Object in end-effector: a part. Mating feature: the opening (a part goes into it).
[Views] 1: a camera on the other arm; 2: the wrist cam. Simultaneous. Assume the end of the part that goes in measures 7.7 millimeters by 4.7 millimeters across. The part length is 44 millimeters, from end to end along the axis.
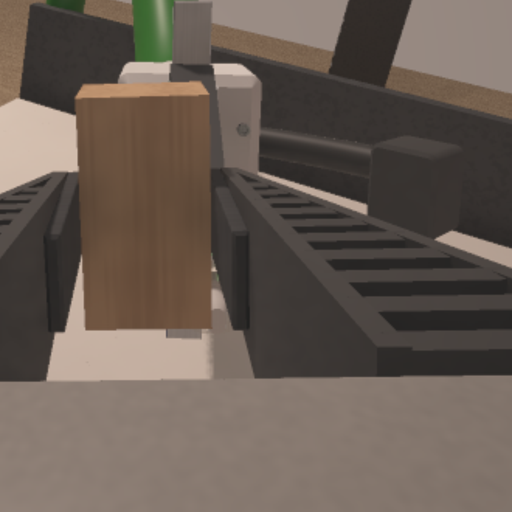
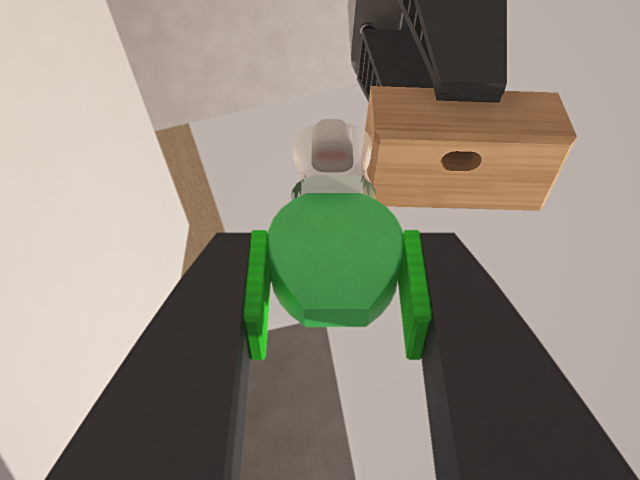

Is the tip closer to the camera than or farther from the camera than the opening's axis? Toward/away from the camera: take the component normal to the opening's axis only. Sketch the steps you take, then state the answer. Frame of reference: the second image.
The second image: tip at (331, 126), opening at (461, 161)
The first image: tip at (217, 321), opening at (167, 195)
Let g be the gap along the axis, d the offset away from the second image's camera, and s the offset to the right in the second image
s ≈ -24.7 mm
In the second image it looks -12.7 mm out along the axis: 0.7 g + 0.71 d + 0.1 s = -12.7
In the first image it looks 6.5 mm across the axis (right is positive): -0.94 d + 0.35 s = 6.5
Solving: g = 1.7 mm, d = -16.1 mm
Answer: Closer

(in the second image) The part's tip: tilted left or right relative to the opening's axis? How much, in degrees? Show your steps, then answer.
Tip at (331, 126)
30 mm back along its center line: (334, 245)
If it were straight, that would be at (334, 245)
The difference has a component of 0.1 px right
At about 6.13 px/mm, that's 0.1 / 6.13 = 0.0 mm
Its back end leans asin(0.0 / 30) = 0° that way
Answer: 0°

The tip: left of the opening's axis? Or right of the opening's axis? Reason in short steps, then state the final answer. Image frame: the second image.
Tip at (331, 126), opening at (461, 161)
Gap along the axis ≈ 1.7 mm
Pushed straight in, it lands at (331, 120)
Its miss has a component of 122.9 px left
Scale that way ≈ 4.98 px/mm
Offset = 122.9 / 4.98 = 24.7 mm
Answer: Left
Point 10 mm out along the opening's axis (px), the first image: (165, 179)
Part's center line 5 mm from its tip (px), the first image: (214, 308)
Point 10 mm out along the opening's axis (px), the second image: (468, 195)
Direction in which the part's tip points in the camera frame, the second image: [0.00, -0.77, 0.64]
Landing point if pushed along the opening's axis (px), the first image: (218, 326)

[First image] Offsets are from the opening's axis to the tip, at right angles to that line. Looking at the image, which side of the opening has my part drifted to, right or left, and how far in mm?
Right, 4.8 mm
